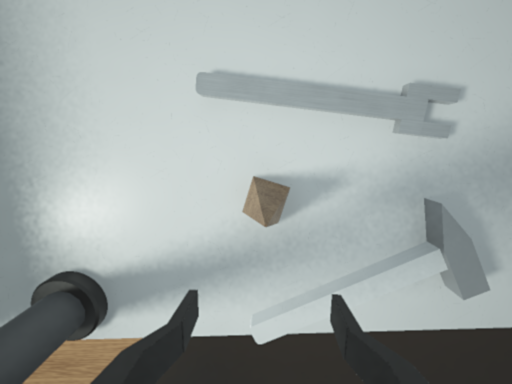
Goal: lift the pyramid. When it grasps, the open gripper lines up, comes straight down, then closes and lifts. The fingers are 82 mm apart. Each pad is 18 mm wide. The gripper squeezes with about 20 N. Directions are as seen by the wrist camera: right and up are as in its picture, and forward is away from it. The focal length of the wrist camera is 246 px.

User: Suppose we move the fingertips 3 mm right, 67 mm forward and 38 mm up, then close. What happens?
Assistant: It's held firmly, and lifts cleanly.

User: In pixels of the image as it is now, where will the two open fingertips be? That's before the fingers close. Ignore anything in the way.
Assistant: [219, 227] and [310, 229]

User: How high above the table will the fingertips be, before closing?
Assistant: 76 mm

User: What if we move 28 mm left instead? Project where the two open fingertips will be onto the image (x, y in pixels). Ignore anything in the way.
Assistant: [153, 302] and [284, 307]

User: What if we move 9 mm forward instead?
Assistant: [201, 296] and [326, 300]

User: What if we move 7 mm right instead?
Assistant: [210, 302] and [342, 307]

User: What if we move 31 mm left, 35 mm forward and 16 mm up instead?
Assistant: [168, 261] and [275, 264]

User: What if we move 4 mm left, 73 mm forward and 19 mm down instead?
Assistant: [213, 288] and [302, 290]

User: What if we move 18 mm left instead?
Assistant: [169, 302] and [301, 307]

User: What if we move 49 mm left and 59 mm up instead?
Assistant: [121, 209] and [251, 211]
